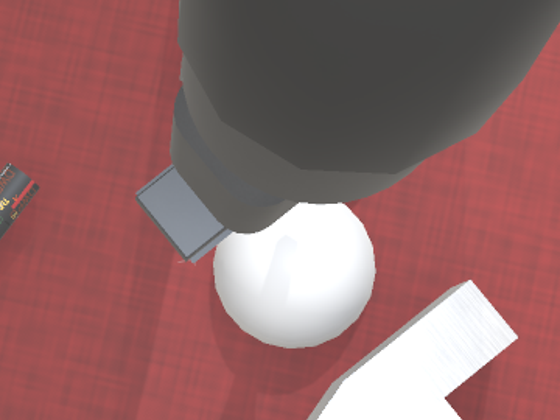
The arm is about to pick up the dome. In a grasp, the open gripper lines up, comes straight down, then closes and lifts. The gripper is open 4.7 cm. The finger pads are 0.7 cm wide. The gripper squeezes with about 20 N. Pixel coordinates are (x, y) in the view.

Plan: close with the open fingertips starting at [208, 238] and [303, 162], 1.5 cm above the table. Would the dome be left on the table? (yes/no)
yes
